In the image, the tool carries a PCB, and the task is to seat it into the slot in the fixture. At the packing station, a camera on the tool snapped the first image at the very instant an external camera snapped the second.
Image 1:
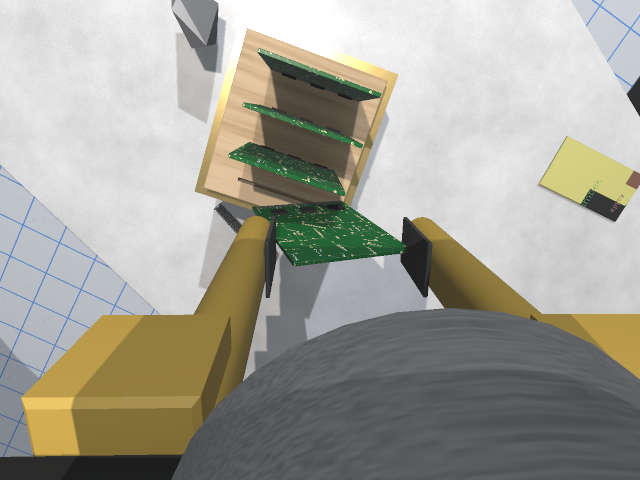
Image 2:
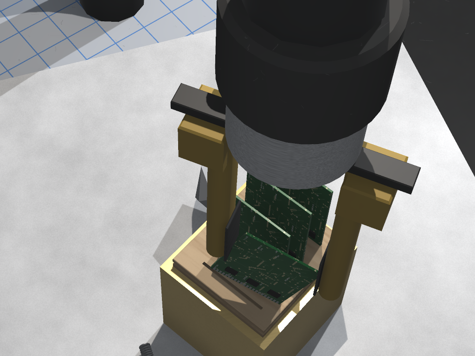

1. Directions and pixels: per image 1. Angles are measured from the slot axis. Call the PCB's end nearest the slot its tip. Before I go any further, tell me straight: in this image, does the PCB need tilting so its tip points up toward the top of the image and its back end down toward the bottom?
No

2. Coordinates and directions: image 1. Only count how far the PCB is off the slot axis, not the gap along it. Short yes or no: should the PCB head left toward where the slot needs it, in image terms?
Yes

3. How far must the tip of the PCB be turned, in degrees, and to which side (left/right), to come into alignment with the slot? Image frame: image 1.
18 degrees, right

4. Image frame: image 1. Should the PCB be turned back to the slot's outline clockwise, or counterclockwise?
clockwise

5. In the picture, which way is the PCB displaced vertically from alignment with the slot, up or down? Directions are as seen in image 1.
Down
